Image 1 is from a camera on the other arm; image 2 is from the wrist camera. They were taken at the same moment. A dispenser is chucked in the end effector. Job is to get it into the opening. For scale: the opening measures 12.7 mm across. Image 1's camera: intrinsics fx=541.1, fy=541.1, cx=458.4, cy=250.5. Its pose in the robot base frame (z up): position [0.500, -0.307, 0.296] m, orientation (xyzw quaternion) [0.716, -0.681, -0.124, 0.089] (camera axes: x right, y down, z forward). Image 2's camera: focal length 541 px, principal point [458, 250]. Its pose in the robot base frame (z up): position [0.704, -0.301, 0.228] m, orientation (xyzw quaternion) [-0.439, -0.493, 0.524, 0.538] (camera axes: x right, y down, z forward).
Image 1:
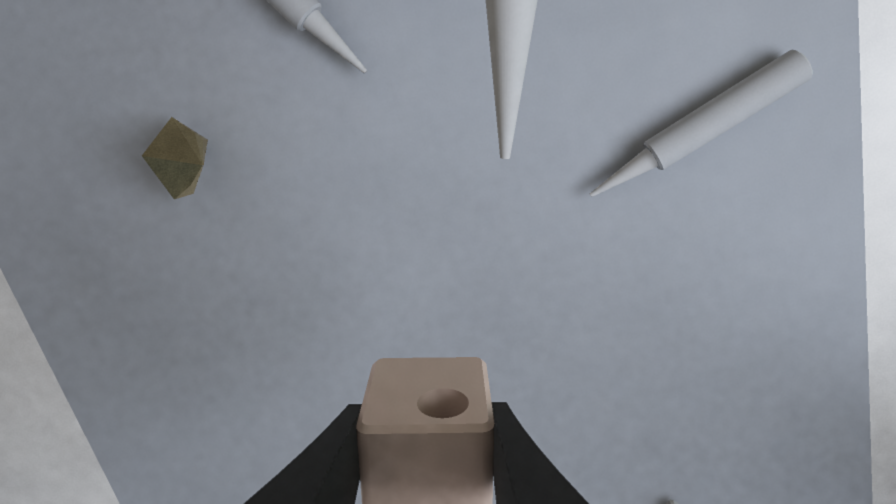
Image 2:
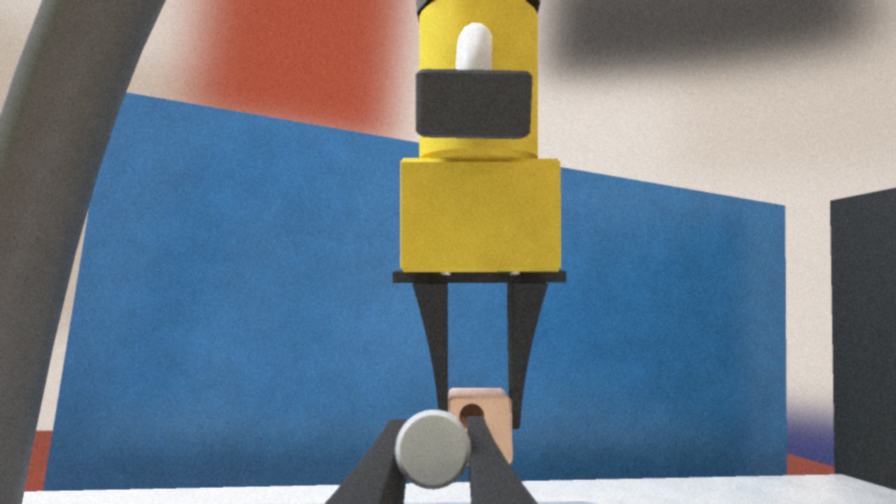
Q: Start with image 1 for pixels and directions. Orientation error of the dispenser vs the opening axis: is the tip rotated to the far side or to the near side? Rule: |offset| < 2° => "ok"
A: far side
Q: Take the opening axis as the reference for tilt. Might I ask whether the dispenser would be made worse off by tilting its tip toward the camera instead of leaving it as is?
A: No
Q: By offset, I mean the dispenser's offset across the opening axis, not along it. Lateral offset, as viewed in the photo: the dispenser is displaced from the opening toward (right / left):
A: Right
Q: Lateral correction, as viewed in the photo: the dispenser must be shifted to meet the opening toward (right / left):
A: Left
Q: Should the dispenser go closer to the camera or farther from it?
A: Farther
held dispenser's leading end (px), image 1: [505, 157]
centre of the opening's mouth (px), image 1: [442, 402]
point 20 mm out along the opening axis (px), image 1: [442, 328]
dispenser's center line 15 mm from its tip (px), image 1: [508, 82]
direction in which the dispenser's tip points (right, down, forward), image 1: [0.00, 0.89, 0.45]
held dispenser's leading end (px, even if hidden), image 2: [442, 432]
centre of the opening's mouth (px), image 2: [471, 416]
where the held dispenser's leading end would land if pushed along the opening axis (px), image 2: [445, 409]
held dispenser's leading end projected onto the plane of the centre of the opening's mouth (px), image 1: [498, 410]
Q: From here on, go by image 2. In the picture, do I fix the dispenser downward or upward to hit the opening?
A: Fix it downward in the picture.
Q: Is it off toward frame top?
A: Yes
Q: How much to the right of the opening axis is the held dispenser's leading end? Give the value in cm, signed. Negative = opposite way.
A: -1.34
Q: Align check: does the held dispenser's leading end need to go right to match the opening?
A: yes
